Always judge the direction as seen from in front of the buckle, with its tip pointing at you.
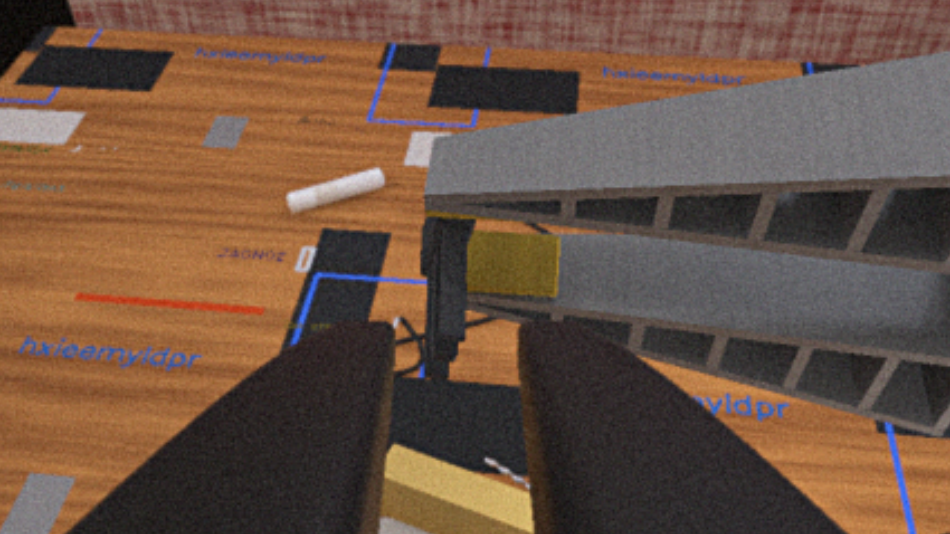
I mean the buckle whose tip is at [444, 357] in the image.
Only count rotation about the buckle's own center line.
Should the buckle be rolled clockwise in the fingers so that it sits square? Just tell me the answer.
no
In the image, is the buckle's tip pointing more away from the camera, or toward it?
toward
